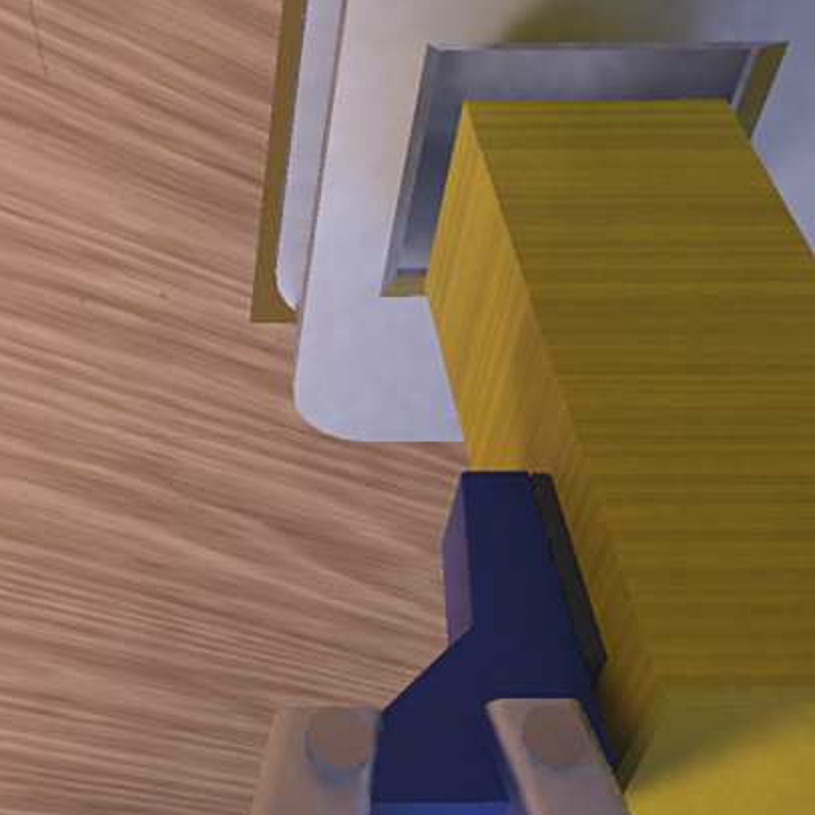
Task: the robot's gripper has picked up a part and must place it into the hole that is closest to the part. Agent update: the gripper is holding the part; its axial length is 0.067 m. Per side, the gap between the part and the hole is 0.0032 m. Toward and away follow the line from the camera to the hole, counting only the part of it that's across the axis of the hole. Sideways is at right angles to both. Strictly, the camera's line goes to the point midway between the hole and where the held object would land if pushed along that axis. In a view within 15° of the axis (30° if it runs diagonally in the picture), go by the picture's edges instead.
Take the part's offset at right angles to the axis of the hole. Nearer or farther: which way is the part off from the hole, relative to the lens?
Nearer

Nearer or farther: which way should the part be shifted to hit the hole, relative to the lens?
Farther

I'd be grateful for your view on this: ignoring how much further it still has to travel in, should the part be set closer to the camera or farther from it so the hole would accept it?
farther

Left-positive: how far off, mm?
1.0 mm

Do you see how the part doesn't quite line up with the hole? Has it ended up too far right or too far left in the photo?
It's ended up too far left.

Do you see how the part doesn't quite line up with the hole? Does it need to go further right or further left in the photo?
It needs to go further right.
